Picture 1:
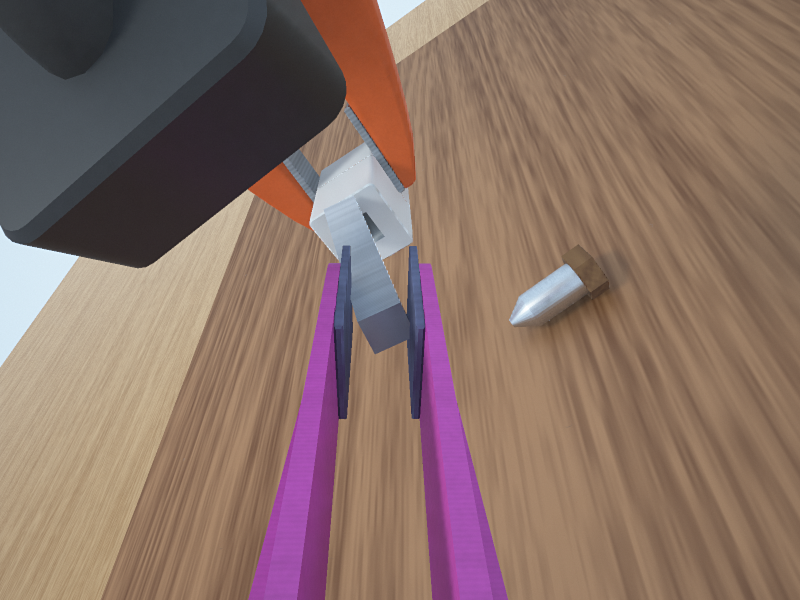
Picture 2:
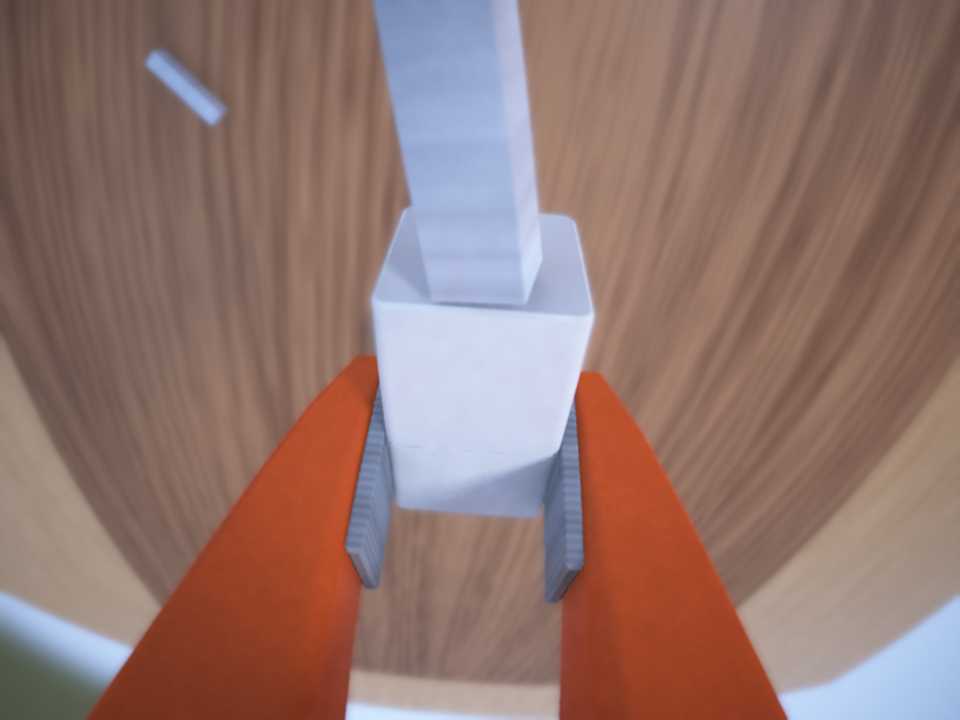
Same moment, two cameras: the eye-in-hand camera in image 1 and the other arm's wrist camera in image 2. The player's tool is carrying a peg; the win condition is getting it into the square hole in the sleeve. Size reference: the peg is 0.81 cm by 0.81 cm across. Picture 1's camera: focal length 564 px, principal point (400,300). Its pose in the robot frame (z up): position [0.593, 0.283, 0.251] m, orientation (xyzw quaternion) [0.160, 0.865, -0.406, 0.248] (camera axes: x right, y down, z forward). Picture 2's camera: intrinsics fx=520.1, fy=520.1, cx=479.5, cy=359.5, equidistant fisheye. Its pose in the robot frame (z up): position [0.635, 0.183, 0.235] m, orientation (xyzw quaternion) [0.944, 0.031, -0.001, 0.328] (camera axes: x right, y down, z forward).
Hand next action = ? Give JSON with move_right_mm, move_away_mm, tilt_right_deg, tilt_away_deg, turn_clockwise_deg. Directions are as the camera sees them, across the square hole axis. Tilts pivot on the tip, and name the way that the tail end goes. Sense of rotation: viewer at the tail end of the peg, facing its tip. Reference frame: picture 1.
{"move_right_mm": 4.5, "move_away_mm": 4.7, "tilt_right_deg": -11, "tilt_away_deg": 3, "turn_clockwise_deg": -12}
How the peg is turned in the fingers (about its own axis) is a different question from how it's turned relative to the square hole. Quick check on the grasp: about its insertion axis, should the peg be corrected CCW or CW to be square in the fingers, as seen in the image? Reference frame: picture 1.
CW
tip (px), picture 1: (345,216)
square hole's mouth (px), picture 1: (361,232)
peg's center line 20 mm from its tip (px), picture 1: (358,252)
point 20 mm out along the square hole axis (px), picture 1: (359,274)
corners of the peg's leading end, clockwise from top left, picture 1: (323,209), (353,195), (366,222), (337,236)
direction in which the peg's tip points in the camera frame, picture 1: [-0.23, -0.52, 0.82]
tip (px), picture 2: (489,278)
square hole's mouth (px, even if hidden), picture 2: (487,251)
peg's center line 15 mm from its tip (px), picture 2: (466,111)
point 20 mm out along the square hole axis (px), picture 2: (502,50)
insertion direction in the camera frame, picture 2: [-0.06, 0.73, 0.68]
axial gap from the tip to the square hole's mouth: 1.1 mm
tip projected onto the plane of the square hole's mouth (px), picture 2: (488,288)
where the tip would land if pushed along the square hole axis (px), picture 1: (345,214)
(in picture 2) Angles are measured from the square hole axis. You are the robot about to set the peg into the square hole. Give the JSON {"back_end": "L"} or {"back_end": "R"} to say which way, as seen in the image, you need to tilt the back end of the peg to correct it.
{"back_end": "R"}
